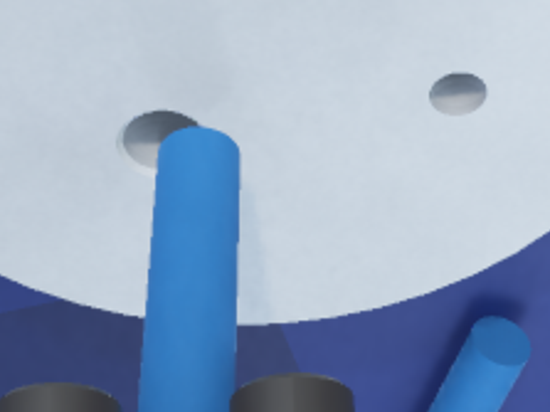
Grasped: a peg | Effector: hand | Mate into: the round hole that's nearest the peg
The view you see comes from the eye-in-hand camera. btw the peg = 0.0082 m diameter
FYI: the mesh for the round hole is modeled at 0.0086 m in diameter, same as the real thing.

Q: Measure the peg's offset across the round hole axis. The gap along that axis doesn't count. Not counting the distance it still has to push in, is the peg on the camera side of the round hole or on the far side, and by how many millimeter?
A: On the camera side, 5.2 mm.
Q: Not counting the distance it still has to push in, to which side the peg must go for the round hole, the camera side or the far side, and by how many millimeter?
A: To the far side, 5.2 mm.
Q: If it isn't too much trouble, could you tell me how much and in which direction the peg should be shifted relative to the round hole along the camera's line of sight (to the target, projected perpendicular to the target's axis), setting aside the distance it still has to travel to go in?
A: 5.2 mm away from the camera
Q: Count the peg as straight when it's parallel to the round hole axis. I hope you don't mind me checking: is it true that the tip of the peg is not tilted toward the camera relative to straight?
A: No
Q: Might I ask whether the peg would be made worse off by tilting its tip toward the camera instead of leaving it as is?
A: Yes
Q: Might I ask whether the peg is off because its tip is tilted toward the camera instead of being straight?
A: Yes
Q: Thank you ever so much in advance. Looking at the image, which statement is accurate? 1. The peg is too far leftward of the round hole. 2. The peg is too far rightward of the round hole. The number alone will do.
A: 2
